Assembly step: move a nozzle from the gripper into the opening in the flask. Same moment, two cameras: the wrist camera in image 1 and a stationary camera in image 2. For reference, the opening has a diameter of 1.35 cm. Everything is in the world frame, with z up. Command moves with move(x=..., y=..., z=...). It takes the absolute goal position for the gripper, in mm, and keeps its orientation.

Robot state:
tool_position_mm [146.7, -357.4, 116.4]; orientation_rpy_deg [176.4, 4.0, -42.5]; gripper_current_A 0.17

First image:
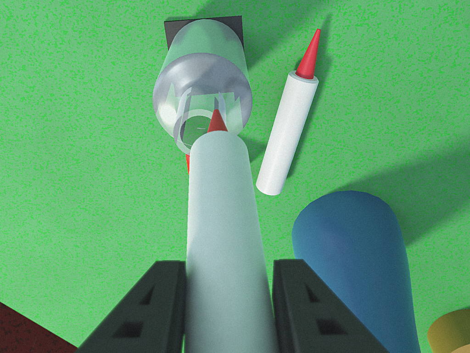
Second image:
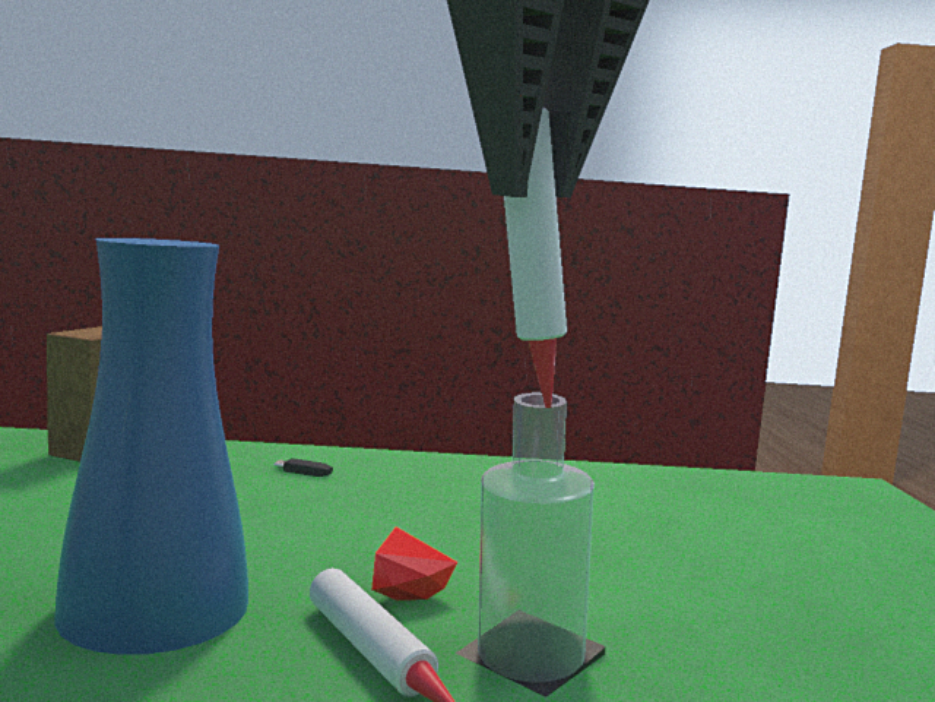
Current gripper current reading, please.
0.17 A
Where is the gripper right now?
[146.7, -357.4, 116.4]
